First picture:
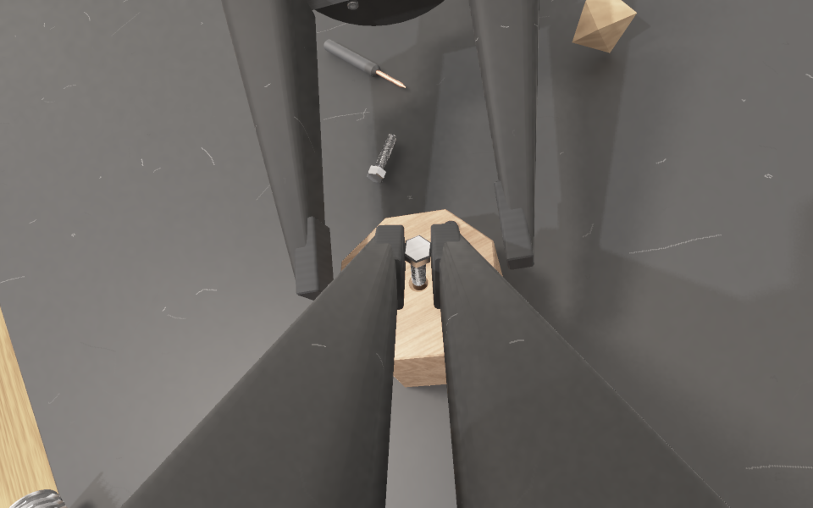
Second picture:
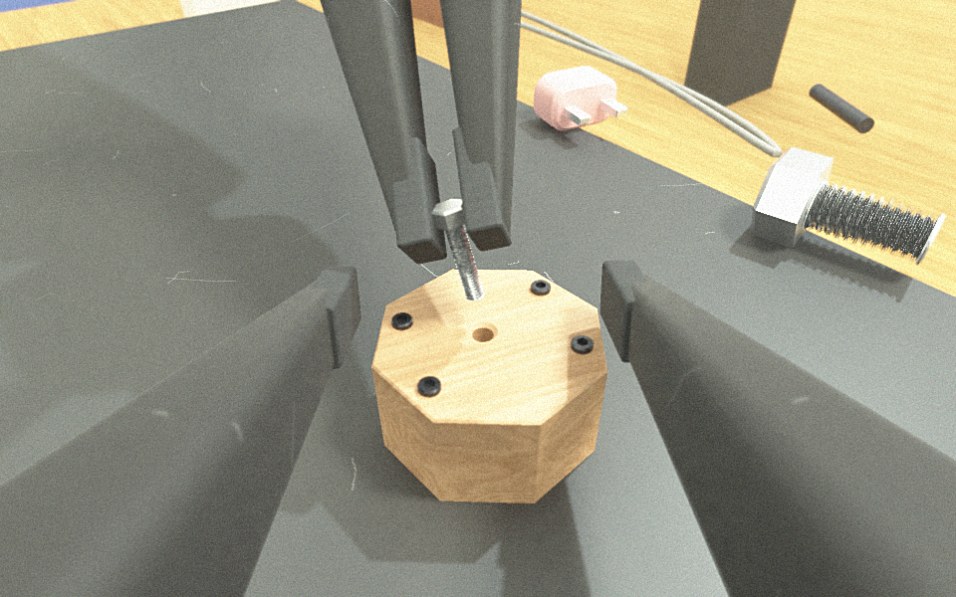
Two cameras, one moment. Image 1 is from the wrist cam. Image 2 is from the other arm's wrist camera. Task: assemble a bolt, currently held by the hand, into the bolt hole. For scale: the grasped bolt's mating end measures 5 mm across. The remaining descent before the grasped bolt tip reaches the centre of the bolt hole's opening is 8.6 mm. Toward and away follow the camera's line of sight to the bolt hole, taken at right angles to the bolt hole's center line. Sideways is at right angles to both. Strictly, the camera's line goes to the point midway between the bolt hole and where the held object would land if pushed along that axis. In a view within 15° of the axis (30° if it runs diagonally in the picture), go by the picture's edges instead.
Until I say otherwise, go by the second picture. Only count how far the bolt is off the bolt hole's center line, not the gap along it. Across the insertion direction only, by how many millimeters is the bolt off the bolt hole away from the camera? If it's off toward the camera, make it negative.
+3.8 mm
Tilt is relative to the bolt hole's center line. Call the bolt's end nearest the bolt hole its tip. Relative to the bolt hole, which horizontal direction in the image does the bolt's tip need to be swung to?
Left
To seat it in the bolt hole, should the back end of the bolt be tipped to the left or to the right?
right
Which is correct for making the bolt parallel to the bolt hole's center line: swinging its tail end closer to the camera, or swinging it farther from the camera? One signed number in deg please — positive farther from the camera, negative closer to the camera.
-8
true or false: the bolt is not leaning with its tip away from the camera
true
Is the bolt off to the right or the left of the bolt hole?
It's off to the left.
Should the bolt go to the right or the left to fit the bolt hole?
It should go to the right.
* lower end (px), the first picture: (418, 279)
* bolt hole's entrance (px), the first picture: (419, 281)
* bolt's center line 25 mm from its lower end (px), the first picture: (417, 249)
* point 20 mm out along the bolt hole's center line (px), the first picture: (403, 253)
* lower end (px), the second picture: (475, 296)
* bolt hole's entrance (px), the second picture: (482, 331)
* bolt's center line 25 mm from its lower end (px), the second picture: (449, 208)
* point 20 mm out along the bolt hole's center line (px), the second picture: (482, 269)
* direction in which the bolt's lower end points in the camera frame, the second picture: [0.25, 0.83, 0.49]
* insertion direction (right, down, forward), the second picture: [0.01, 0.78, 0.63]
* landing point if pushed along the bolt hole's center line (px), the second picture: (475, 322)
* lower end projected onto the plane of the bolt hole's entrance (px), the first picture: (425, 290)
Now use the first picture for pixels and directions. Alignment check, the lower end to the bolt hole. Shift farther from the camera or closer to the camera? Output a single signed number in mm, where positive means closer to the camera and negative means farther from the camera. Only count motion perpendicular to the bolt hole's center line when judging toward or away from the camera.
-4.2
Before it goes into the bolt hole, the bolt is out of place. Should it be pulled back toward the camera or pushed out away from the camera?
Pushed out
